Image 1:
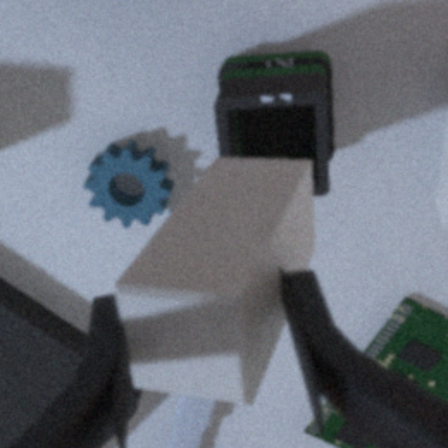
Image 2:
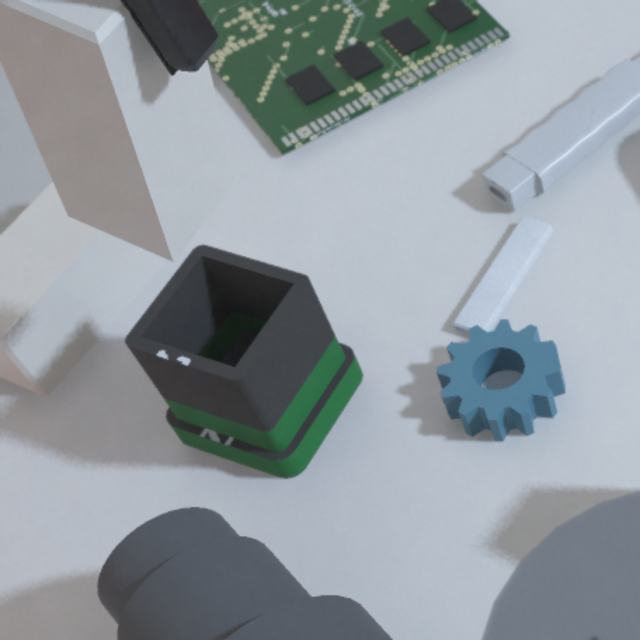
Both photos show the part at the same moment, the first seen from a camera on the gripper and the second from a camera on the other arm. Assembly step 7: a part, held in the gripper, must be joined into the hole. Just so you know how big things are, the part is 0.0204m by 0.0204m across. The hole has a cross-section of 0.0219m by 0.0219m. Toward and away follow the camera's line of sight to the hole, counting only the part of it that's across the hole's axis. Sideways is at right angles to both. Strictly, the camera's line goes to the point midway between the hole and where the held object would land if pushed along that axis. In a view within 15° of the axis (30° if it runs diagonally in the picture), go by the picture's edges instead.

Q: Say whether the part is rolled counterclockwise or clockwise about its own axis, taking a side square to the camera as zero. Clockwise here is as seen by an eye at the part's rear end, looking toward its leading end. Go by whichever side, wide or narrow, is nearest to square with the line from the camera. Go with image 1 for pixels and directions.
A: Counterclockwise
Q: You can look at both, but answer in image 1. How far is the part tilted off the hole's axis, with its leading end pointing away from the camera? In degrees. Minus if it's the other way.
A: -3
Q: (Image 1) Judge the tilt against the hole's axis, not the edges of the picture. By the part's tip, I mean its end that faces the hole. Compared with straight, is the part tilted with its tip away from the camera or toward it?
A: It's tilted with its tip toward the camera.
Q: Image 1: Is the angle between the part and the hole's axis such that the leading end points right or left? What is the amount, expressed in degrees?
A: Right, 12°
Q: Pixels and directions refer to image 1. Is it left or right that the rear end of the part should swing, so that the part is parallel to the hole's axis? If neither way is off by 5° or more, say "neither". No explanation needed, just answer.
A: Right
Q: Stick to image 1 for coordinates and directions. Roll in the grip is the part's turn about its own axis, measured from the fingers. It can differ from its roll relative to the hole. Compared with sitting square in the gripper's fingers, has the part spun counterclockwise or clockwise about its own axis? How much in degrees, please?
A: 0°
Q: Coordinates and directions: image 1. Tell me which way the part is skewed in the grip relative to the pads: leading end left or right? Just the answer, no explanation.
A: Right
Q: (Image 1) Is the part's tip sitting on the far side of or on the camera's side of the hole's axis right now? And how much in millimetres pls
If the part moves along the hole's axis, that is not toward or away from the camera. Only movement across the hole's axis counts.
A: 0.0 mm
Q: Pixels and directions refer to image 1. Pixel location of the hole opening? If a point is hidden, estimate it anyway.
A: (272, 148)
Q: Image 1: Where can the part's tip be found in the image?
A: (267, 201)
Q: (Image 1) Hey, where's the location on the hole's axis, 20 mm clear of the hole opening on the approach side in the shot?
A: (268, 182)
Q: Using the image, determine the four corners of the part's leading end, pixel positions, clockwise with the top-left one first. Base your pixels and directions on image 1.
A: (222, 159), (307, 162), (311, 241), (230, 235)
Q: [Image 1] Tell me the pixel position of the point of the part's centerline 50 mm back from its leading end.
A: (184, 345)
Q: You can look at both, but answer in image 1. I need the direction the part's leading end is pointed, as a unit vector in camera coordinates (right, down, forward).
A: [0.31, -0.45, 0.84]
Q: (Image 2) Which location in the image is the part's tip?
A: (155, 201)
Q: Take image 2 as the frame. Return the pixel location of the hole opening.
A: (218, 309)
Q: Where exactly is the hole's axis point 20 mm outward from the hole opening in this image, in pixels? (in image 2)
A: (178, 239)
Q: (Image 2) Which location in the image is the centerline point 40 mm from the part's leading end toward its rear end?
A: (96, 26)
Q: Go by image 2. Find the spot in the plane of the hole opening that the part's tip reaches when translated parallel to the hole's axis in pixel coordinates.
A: (217, 309)
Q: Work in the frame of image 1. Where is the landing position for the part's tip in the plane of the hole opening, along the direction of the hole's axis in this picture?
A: (273, 148)
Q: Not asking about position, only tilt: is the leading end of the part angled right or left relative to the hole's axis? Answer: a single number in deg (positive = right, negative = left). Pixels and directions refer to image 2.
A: -7
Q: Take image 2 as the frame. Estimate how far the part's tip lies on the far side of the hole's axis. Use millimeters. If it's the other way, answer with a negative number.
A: 0.1
